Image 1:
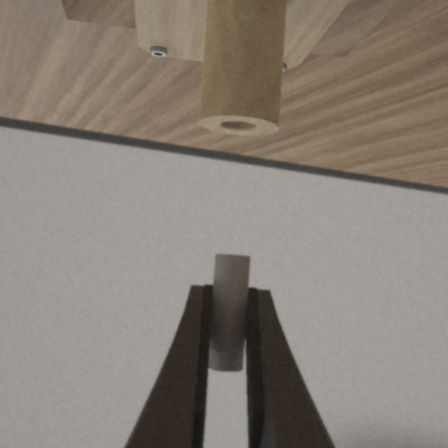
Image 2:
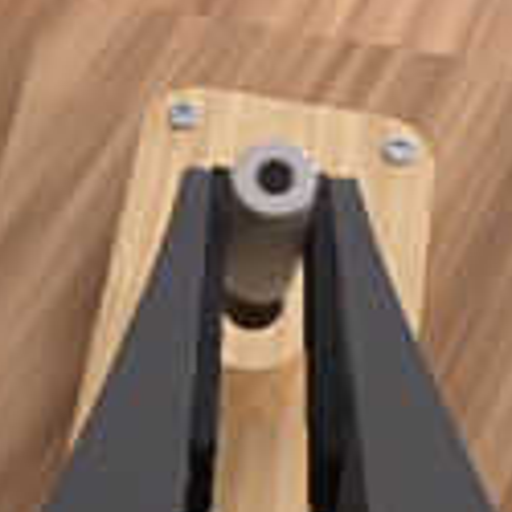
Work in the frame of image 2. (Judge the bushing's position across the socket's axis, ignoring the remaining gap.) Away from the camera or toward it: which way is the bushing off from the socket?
toward
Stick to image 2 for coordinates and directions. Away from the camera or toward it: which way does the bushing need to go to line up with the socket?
away
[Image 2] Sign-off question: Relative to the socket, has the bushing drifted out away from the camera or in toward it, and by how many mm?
In toward the camera, 6 mm
